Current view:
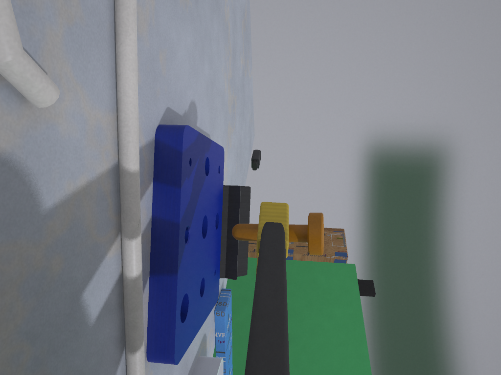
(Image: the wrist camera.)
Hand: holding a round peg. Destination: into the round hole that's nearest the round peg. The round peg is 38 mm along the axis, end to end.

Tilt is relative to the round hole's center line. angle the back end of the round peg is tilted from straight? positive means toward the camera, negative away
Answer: +8°
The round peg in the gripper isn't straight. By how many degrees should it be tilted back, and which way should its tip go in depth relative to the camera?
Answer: 8°, tip toward the camera
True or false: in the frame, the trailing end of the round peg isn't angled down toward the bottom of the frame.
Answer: True
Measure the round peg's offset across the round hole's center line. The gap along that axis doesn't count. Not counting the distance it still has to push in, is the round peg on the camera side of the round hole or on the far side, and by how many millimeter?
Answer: On the camera side, 11.6 mm.
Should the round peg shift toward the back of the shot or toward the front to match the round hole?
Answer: Toward the back
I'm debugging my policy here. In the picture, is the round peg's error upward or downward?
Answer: Upward
